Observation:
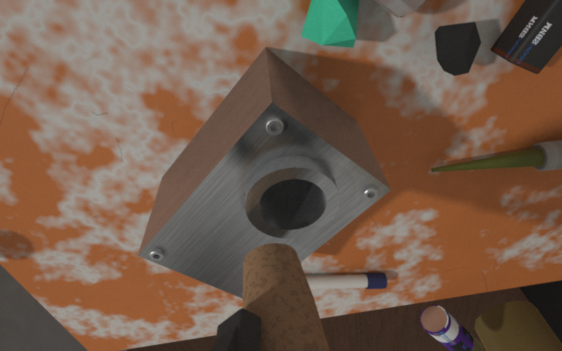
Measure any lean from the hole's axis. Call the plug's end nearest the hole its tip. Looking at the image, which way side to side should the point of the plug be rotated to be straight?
Right
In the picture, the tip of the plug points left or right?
left
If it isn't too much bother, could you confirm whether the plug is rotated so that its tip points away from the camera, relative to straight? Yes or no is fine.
No
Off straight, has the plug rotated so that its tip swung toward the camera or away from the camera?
Toward the camera
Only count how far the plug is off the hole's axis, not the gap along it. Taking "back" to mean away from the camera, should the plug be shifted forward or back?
forward
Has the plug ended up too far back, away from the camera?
Yes
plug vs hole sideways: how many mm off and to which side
9.4 mm, left
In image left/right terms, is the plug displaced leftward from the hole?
Yes
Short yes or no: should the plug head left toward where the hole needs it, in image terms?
No
